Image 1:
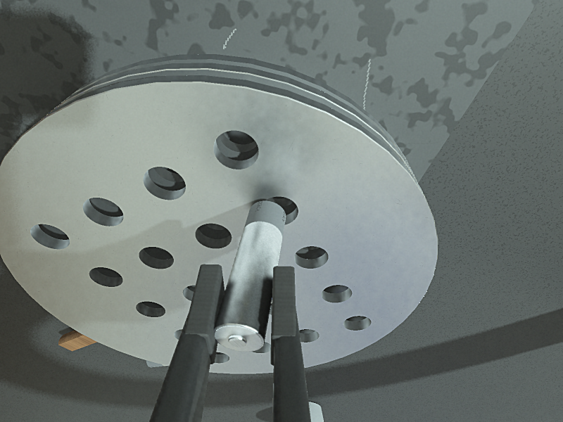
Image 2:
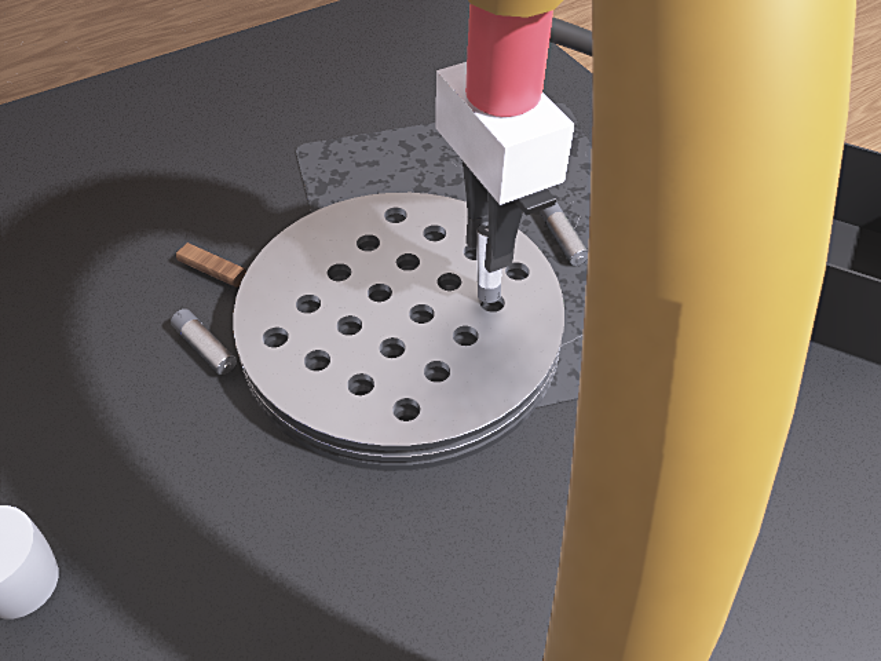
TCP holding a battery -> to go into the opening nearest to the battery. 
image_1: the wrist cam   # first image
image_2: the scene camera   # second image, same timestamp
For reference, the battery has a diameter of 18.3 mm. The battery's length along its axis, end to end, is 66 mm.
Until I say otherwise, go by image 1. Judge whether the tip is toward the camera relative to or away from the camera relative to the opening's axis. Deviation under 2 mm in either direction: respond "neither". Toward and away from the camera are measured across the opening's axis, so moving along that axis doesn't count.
neither

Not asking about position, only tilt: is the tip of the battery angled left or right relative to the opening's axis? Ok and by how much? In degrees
Right, 7 degrees

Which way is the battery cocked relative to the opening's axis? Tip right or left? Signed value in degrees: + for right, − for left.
7
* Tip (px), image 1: (267, 214)
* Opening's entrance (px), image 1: (278, 211)
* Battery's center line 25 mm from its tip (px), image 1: (258, 252)
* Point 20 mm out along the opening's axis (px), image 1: (278, 241)
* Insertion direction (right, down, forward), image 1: [0.01, -0.65, 0.76]
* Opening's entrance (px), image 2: (492, 302)
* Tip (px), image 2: (489, 295)
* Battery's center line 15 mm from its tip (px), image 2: (489, 280)
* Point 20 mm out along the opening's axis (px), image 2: (493, 285)
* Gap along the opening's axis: 3 mm
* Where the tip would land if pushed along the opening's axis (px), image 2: (489, 297)
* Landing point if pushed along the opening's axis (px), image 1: (267, 211)

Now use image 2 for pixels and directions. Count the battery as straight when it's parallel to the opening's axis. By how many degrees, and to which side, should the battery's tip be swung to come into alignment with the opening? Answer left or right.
3 degrees, left

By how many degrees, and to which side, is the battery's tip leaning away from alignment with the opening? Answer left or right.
3 degrees, right
